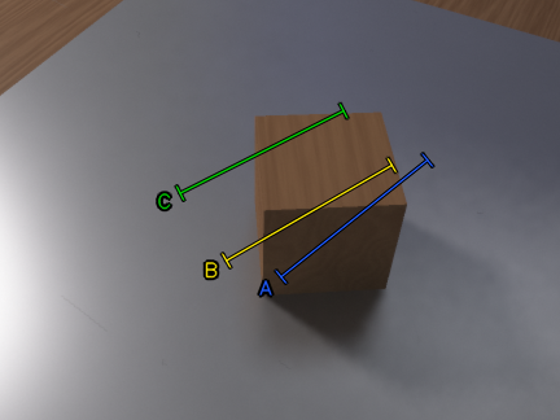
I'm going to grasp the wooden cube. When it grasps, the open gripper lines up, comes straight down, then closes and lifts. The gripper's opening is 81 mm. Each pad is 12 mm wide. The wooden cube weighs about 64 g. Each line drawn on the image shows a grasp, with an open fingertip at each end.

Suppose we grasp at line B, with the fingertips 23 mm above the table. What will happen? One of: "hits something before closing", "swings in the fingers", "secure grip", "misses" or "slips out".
secure grip
